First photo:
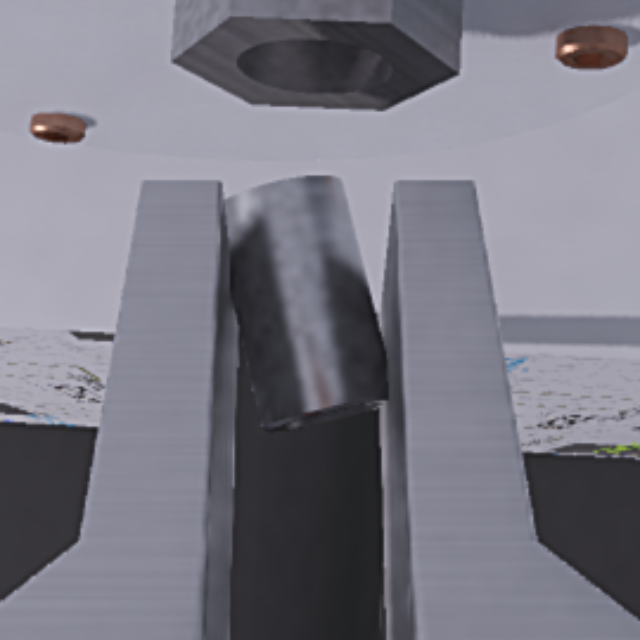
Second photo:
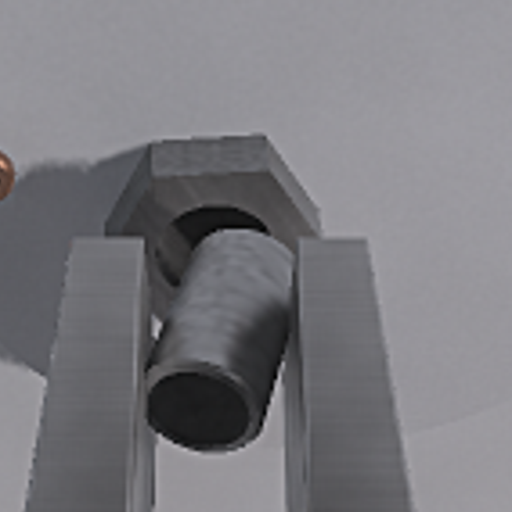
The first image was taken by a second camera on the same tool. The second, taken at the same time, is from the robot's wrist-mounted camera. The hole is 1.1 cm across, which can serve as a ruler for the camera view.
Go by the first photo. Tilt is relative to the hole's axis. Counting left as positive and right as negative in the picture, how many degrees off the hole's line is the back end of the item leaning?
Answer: -17°
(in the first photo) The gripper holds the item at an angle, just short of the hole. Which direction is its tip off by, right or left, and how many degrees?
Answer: Left, 17 degrees
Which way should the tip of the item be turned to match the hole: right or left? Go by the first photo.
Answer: Right
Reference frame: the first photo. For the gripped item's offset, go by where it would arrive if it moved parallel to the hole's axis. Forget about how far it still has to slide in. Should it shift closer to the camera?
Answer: Yes
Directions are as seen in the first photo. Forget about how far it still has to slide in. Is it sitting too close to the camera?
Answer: No
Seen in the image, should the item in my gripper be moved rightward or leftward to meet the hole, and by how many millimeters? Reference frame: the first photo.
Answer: Rightward, 2.1 mm
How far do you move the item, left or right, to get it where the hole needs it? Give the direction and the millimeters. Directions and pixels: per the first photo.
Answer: 2.1 mm right
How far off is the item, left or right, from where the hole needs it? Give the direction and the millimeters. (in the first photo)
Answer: 2.1 mm left
